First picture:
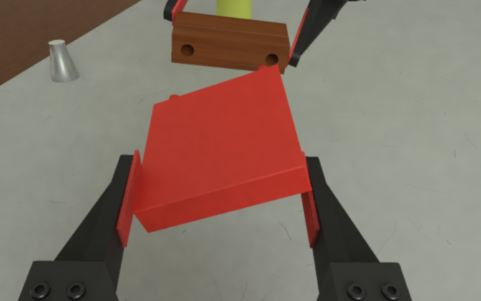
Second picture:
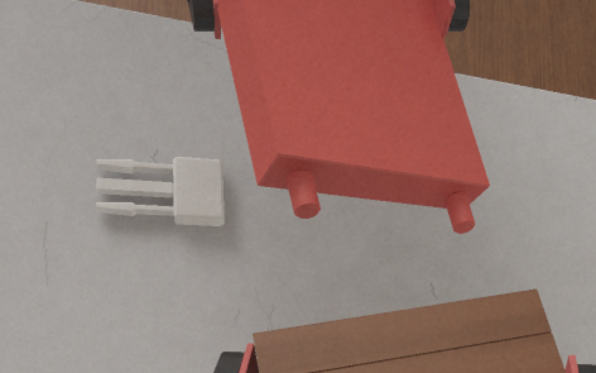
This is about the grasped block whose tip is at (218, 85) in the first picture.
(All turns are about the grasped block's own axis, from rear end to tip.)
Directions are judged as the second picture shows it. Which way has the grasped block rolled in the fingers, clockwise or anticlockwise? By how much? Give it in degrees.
Clockwise, 20°

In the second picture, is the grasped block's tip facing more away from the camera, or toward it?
Toward
